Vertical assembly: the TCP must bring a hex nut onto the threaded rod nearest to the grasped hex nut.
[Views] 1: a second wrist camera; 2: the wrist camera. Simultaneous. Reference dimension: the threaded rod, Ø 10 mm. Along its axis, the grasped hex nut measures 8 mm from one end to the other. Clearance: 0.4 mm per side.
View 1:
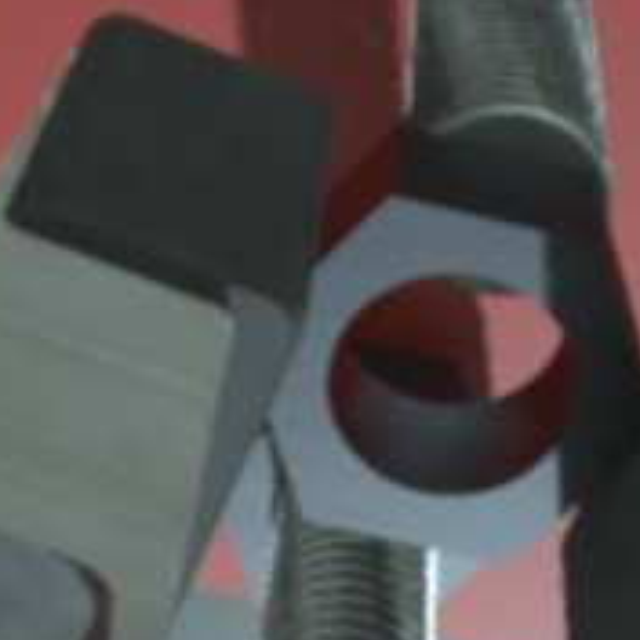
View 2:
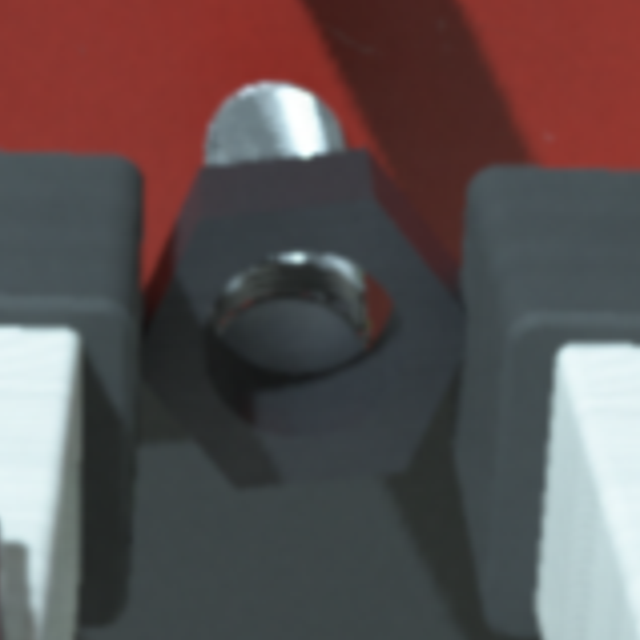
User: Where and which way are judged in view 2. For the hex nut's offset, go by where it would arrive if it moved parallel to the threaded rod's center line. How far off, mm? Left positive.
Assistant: -1.0 mm
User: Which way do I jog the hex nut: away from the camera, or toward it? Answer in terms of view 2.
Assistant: away
